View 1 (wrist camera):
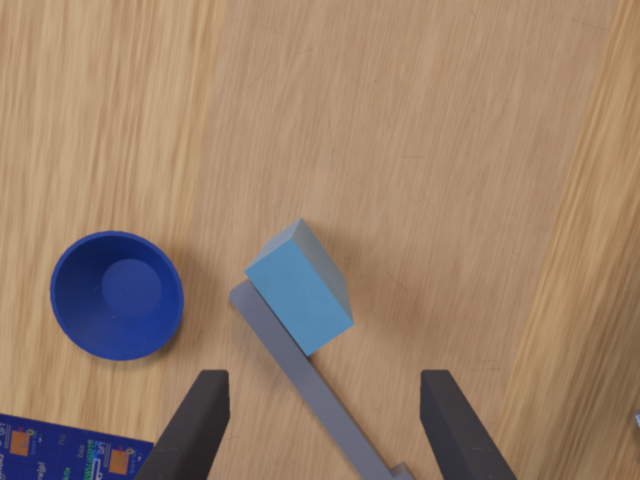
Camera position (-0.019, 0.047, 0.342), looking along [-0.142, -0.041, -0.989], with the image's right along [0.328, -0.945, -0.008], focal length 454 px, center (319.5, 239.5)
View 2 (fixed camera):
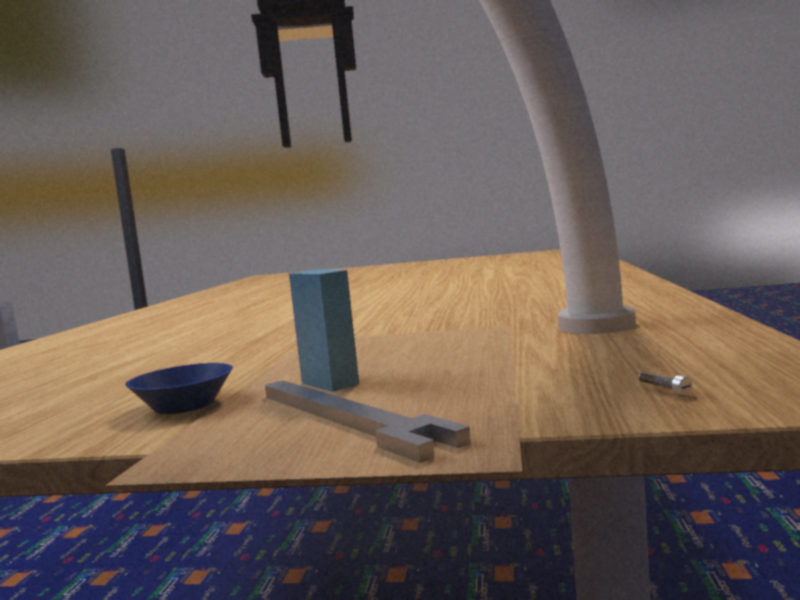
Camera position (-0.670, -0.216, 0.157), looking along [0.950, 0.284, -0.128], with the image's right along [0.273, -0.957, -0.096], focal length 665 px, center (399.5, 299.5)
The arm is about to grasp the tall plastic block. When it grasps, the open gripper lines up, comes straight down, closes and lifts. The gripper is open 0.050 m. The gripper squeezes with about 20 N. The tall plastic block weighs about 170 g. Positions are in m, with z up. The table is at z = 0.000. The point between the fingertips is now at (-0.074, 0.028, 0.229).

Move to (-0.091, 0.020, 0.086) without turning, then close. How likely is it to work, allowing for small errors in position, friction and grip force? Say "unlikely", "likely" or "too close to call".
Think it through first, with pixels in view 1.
Open fingertips: (284, 305) and (370, 305)
Their height above the table: 0.086 m
Way in: a finger hits the tall plastic block at (278, 317).
Answer: unlikely

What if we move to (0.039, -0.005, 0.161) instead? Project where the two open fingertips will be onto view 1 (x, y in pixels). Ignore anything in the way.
(436, 72) and (568, 71)

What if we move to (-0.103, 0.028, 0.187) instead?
(230, 407) and (367, 406)
